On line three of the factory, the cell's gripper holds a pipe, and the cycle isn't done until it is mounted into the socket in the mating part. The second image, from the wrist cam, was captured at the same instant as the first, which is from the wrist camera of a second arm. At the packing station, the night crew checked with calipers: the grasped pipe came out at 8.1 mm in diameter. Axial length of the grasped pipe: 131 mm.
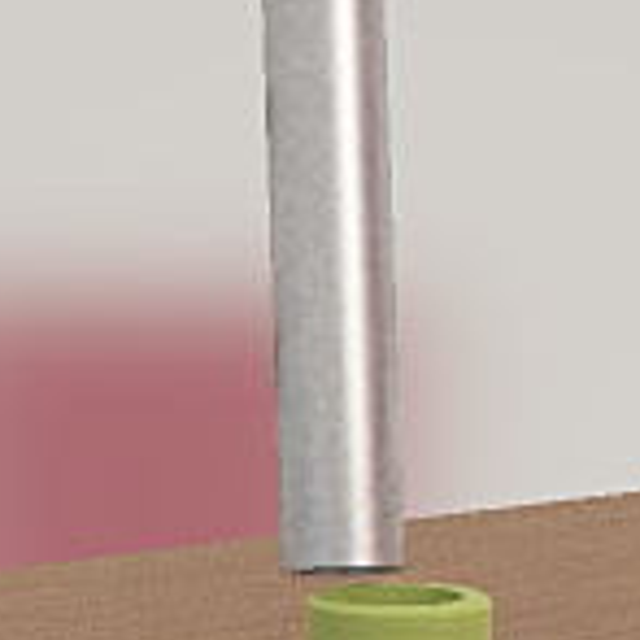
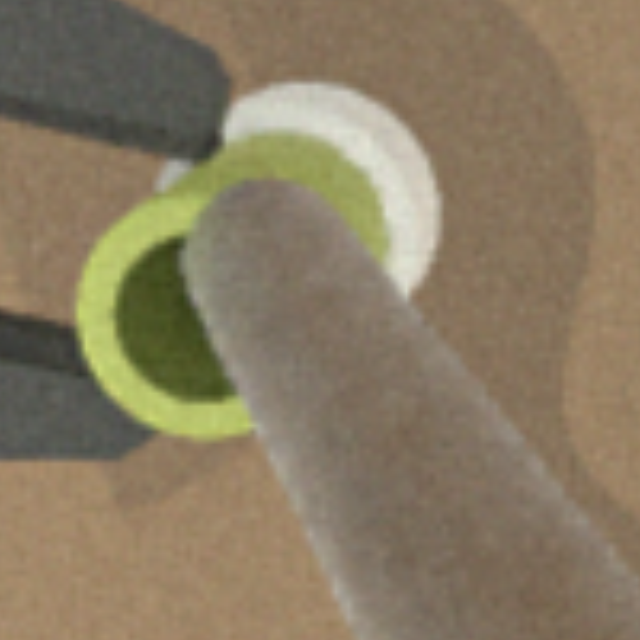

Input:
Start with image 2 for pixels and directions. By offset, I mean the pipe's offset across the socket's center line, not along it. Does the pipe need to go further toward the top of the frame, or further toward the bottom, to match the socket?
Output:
Further toward the bottom
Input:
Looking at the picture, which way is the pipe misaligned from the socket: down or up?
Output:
Up
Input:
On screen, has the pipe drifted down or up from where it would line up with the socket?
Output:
Up
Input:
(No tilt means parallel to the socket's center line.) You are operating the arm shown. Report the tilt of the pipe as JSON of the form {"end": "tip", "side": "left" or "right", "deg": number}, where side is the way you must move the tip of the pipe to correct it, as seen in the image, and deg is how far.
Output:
{"end": "tip", "side": "right", "deg": 14}
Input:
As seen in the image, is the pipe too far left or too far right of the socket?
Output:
Too far right
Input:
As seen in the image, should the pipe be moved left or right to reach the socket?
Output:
Left
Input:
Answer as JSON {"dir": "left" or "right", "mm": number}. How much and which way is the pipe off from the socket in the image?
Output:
{"dir": "right", "mm": 4}
